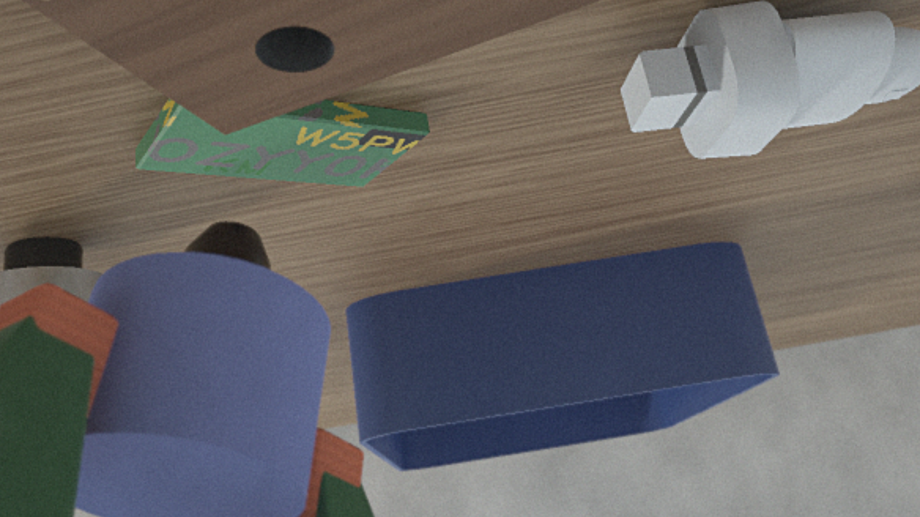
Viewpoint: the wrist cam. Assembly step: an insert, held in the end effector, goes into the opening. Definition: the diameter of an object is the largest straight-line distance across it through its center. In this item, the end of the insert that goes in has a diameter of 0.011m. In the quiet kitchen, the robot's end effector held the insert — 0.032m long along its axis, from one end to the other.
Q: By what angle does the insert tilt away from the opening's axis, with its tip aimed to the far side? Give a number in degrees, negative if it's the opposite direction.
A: 10
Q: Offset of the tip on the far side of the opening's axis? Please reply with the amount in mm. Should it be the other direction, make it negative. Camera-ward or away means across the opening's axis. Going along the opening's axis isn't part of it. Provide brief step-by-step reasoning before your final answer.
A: Tip at [233, 237], opening at [295, 50]
Gap along the axis ≈ 26.3 mm
Pushed straight in, it lands at [237, 69]
Its miss has a component of 20.4 px to the far side
Scale that way ≈ 4.06 px/mm
Offset = 20.4 / 4.06 = 5.0 mm
Answer: 5.0
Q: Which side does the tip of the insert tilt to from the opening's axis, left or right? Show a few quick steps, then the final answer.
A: Tip at [233, 237]
30 mm back along its center line: [175, 471]
If it were straight, that would be at [227, 485]
The difference has a component of 50.1 px left
At about 9.53 px/mm, that's 50.1 / 9.53 = 5.3 mm
Its rear end leans asin(5.3 / 30) = 10° that way, so its tip points right
Answer: Right
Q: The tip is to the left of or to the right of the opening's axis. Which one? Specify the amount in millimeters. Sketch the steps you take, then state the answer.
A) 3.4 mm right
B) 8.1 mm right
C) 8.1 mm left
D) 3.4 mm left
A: Tip at [233, 237], opening at [295, 50]
Gap along the axis ≈ 26.3 mm
Pushed straight in, it lands at [237, 69]
Its miss has a component of 57.5 px left
Scale that way ≈ 7.13 px/mm
Offset = 57.5 / 7.13 = 8.1 mm
Answer: C
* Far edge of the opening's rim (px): [294, 72]
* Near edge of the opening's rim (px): [296, 26]
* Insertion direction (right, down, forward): [-0.10, -0.85, 0.51]
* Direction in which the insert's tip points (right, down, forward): [0.05, -0.73, 0.68]
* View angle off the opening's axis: 54 deg
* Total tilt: 14 deg
